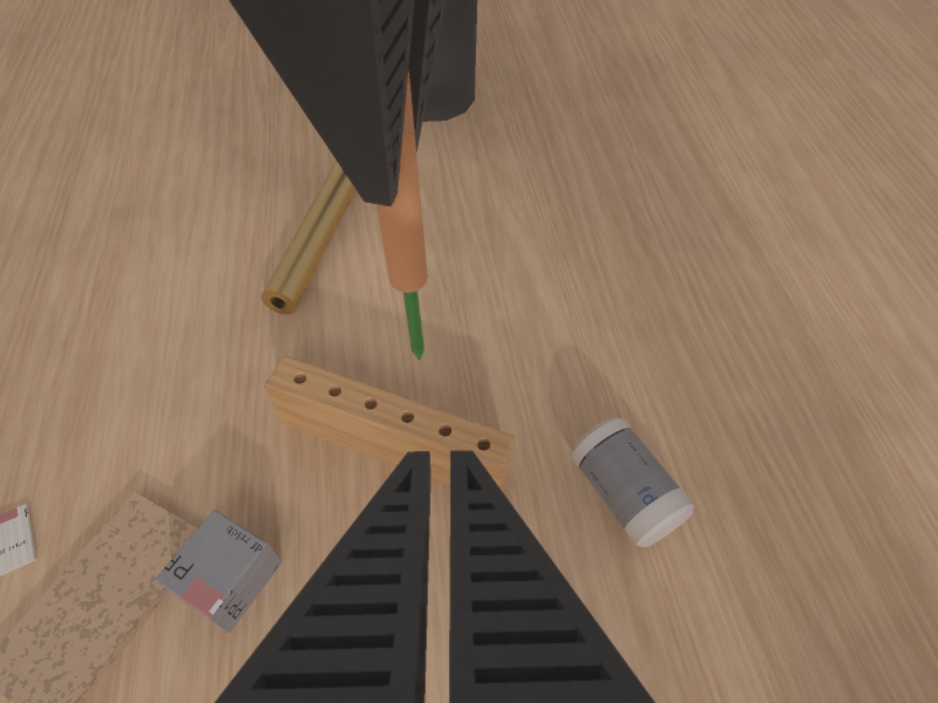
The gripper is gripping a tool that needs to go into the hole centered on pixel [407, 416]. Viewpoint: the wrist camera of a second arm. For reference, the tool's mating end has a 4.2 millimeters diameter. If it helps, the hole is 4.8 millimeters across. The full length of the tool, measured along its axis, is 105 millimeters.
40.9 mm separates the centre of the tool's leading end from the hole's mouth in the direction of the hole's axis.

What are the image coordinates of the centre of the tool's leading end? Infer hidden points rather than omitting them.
(419, 359)
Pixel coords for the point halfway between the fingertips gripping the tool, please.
(391, 175)
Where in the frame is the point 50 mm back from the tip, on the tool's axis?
(405, 257)
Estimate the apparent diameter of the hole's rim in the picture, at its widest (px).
13 px
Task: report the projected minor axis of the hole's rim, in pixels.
11 px
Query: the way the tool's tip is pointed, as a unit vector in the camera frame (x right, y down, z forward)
[0.00, 0.54, 0.84]
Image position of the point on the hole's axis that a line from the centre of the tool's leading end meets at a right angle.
(399, 354)
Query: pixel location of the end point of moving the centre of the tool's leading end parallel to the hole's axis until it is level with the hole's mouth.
(424, 420)
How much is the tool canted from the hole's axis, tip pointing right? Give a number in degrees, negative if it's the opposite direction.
2
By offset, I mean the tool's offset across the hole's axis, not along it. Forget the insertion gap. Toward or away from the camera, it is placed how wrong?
Too much toward the camera
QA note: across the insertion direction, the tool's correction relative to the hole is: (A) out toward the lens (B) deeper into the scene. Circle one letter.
B
